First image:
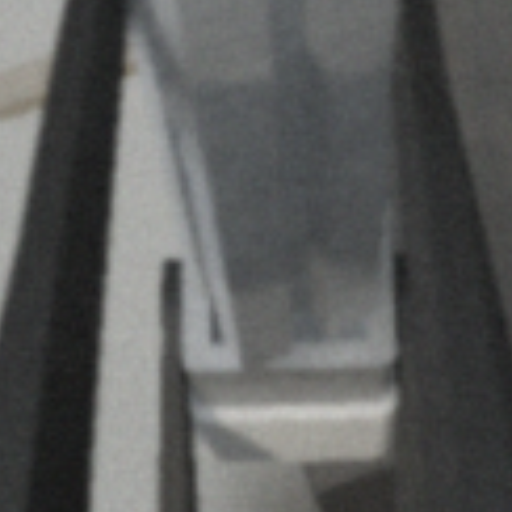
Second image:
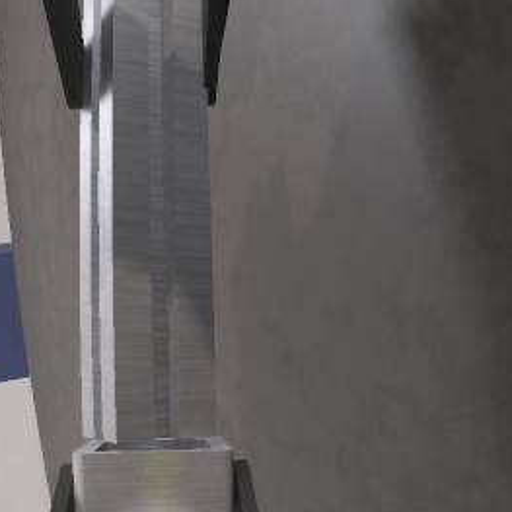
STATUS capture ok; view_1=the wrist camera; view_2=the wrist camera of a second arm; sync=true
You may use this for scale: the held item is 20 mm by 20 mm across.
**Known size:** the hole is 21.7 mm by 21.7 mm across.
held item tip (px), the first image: [278, 284]
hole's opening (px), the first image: [287, 269]
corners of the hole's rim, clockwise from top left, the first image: [210, 200], [360, 196], [368, 340], [210, 343]
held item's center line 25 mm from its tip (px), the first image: [271, 216]
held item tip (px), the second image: [147, 436]
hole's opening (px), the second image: [154, 444]
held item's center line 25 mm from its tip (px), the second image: [143, 308]
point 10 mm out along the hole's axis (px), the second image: [153, 394]
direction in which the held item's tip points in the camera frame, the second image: [0.02, 1.00, 0.04]
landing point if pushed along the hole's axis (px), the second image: [147, 446]
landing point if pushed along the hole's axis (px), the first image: [278, 288]
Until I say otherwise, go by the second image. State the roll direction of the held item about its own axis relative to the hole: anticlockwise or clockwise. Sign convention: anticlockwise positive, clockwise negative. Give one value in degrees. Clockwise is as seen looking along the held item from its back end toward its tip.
25
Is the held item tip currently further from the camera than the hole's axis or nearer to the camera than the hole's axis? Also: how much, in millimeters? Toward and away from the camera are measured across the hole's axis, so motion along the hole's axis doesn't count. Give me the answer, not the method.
3 mm nearer
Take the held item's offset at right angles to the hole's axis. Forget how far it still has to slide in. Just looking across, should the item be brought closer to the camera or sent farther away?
farther away
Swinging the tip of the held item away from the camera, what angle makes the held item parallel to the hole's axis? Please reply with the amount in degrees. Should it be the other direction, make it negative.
0
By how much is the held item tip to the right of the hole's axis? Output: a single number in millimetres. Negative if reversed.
-1
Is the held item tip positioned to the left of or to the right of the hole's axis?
left
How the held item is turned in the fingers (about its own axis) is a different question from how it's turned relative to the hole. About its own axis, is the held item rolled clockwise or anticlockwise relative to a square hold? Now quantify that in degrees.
25 degrees anticlockwise
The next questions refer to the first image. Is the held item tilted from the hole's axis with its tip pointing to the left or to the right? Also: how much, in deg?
0 degrees
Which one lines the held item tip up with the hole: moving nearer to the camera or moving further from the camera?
further
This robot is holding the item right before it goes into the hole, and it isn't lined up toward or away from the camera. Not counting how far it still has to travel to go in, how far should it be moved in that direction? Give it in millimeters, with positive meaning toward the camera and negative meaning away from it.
-3 mm
